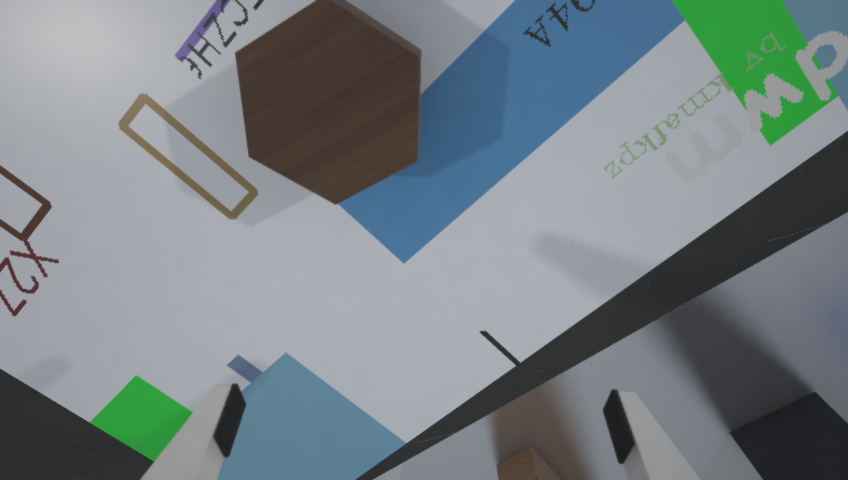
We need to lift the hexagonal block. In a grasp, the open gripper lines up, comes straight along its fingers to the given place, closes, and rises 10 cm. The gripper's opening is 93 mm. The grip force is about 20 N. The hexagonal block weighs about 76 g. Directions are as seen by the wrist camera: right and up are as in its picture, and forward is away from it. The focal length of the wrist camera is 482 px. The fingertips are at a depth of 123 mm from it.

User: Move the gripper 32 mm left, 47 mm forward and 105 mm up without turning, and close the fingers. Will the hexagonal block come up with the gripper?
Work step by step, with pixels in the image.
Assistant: Open fingertips: (201, 53) and (464, 56)
Their height above the table: 27 mm
Way in: clear.
The fingers overlap it by 15 mm from their tips.
Width at the pads: 59 mm
Once gripped, the pads press on it head-on.
Weight: about 76 g
Center of mass: (340, 100)
The pads can hold that.
Answer: Yes

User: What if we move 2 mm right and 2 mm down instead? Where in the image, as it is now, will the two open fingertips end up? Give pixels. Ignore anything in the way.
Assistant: (251, 401) and (615, 407)

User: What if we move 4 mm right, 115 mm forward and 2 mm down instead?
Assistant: (338, 323) and (526, 326)
